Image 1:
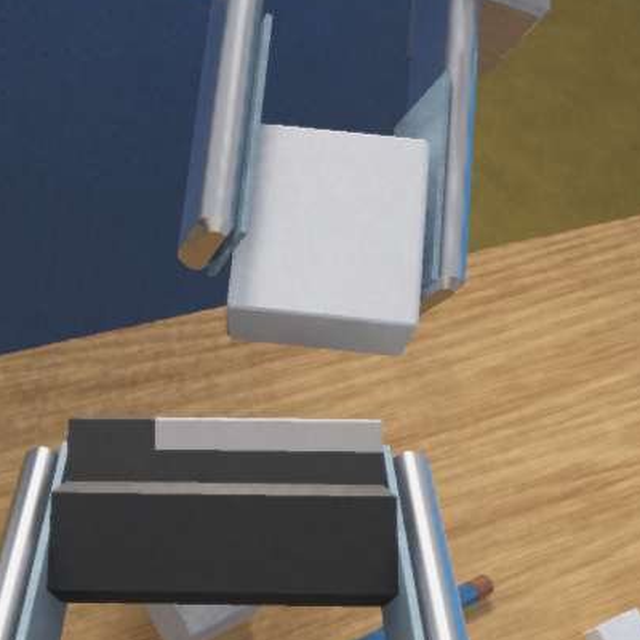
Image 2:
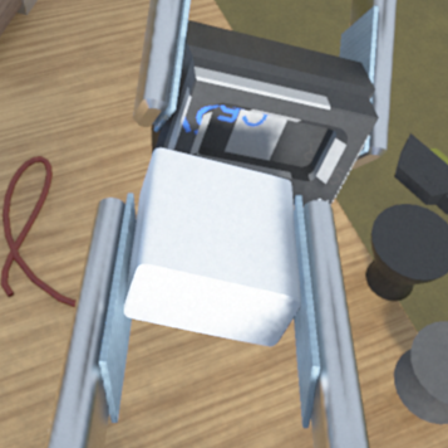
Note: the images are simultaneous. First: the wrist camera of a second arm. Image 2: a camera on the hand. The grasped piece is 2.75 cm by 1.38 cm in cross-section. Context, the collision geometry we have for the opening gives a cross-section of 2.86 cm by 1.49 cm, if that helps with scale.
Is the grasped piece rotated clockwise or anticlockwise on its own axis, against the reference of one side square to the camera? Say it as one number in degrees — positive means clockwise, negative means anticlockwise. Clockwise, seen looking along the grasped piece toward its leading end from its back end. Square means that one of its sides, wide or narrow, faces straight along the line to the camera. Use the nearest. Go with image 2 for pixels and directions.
16

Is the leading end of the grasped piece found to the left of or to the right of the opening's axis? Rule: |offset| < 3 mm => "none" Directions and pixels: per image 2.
left

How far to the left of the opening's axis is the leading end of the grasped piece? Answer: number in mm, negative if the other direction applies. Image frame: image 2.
12.2

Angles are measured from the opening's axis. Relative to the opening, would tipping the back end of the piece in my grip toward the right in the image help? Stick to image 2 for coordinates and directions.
Yes

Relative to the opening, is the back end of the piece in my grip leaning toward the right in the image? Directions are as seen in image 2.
No

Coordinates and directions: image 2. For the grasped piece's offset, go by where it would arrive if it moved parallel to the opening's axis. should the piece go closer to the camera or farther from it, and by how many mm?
farther from the camera, 5.6 mm

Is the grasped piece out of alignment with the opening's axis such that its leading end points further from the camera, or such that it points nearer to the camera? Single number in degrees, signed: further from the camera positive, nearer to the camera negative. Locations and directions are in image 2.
-1

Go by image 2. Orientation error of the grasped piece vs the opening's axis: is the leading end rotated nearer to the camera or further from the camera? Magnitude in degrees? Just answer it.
1° nearer

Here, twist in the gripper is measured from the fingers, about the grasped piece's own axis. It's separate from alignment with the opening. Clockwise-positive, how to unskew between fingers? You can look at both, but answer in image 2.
-17°

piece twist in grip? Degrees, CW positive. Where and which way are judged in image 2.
+17°

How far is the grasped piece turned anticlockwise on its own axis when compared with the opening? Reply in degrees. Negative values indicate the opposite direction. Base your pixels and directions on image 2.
0

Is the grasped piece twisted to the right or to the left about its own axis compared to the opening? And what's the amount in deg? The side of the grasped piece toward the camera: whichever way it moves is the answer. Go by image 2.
0°
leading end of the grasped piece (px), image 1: [318, 333]
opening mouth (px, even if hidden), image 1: [226, 434]
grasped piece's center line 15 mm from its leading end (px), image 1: [326, 241]
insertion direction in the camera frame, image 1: [-0.01, 0.99, -0.16]
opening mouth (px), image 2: [267, 150]
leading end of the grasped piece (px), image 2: [214, 188]
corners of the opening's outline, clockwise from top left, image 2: [215, 109], [341, 136], [314, 188], [195, 165]
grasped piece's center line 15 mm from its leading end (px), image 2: [213, 244]
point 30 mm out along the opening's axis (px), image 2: [292, 247]
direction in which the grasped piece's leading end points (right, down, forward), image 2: [0.04, -0.68, 0.74]
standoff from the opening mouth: 15.6 mm
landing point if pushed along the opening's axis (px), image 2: [208, 142]
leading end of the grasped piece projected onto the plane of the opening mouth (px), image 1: [318, 436]
